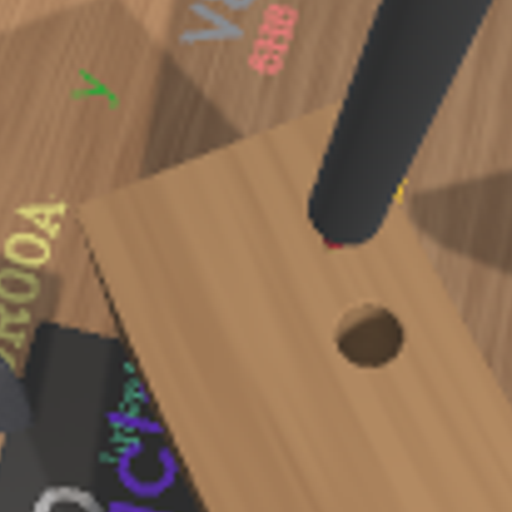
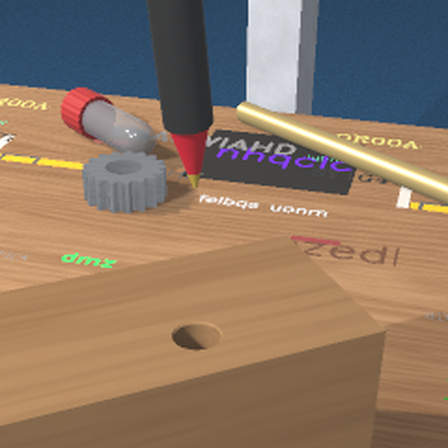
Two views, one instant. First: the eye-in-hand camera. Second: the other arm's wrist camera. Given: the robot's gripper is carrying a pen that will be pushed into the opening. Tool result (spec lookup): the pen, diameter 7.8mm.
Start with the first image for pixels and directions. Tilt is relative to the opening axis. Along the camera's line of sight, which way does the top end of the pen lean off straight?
Toward the camera

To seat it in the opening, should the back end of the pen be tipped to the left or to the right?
left

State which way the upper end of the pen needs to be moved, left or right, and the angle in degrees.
Left, 8 degrees

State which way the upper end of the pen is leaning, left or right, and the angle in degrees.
Right, 8 degrees

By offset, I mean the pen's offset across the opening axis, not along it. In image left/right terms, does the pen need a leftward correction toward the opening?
No

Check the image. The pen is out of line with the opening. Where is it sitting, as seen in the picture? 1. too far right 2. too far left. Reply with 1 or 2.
2

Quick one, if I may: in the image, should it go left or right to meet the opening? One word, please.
right
